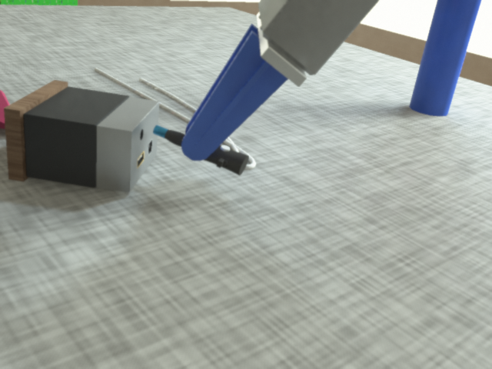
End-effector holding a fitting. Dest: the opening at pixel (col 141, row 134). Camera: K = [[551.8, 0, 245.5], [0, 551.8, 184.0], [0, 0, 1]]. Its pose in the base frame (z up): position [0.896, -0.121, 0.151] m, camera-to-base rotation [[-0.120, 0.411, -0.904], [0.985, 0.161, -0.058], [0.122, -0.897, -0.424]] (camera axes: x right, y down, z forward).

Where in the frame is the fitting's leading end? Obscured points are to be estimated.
x=155, y=129
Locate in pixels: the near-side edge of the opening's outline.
x=140, y=134
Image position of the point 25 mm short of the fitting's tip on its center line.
x=192, y=144
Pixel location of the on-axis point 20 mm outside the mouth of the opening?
x=174, y=139
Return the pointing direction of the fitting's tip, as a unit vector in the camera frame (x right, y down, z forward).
[-0.91, -0.38, 0.15]
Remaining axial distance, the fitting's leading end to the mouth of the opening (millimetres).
5.0 mm
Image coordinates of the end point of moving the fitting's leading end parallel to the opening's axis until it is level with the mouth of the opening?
x=147, y=128
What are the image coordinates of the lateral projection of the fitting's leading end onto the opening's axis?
x=149, y=136
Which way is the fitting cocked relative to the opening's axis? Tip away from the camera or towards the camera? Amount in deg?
7° away
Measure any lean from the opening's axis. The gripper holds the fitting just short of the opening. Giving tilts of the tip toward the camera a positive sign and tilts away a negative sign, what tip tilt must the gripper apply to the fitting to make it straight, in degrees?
+7°
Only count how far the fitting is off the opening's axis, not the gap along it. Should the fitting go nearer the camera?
Yes
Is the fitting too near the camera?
No
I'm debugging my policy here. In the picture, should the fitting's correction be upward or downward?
Downward
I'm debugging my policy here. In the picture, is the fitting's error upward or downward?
Upward
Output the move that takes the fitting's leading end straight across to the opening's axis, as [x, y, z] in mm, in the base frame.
[11.7, 0.1, -0.2]
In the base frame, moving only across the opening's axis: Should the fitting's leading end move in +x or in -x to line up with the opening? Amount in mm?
11.7 mm +x
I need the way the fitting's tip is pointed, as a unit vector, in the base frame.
[-0.18, -0.97, 0.16]
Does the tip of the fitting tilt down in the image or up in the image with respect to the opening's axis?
Up
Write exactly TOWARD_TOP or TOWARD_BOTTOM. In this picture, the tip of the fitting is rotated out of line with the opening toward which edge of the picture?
TOWARD_TOP
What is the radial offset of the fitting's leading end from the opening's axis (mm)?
11.7
